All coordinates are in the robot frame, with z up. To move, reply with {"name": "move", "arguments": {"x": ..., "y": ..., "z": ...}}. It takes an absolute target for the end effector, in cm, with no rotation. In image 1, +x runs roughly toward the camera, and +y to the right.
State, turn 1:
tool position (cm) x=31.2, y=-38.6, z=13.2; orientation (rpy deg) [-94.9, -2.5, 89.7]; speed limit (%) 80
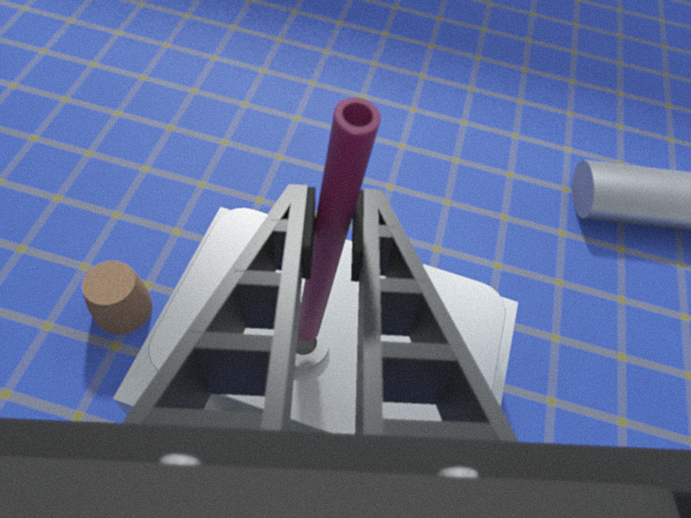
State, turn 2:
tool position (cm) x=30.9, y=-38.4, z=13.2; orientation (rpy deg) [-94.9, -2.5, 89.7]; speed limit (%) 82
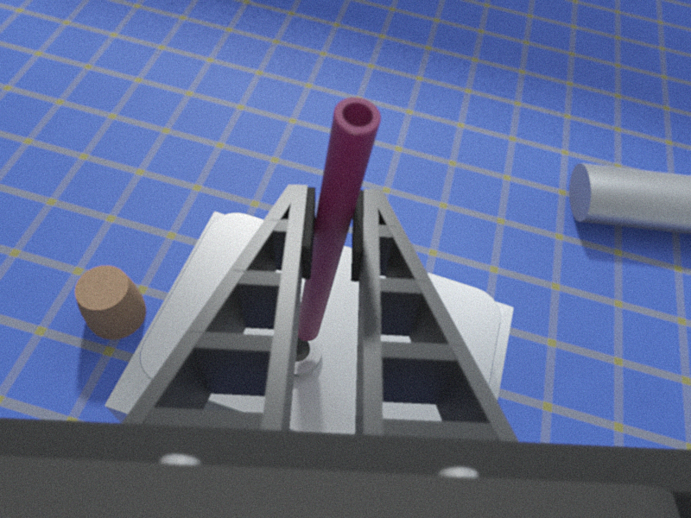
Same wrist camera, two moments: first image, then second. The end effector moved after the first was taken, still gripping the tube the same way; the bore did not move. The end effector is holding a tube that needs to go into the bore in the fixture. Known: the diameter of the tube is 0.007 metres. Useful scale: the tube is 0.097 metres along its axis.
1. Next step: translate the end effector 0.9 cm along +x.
{"name": "move", "arguments": {"x": 31.8, "y": -38.4, "z": 13.2}}
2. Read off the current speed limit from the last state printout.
82%
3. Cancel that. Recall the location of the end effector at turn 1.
x=31.2, y=-38.6, z=13.2
